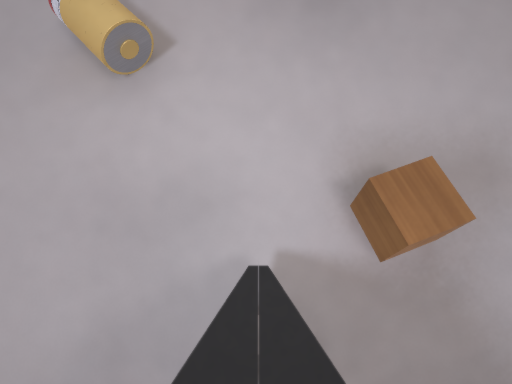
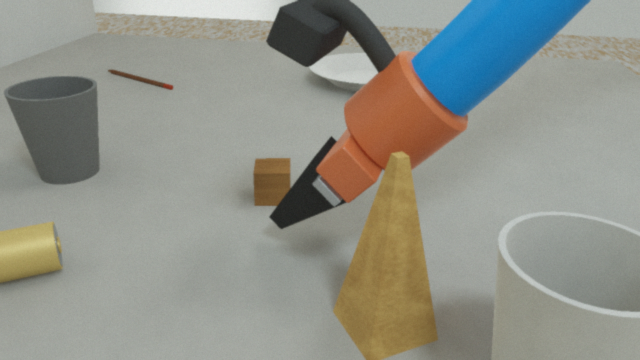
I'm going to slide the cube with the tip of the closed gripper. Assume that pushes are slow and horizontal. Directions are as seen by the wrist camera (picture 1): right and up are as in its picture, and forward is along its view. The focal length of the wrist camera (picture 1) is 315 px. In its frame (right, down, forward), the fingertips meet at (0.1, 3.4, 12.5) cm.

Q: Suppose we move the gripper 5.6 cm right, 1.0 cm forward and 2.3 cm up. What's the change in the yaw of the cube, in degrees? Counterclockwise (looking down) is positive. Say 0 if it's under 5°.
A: 0
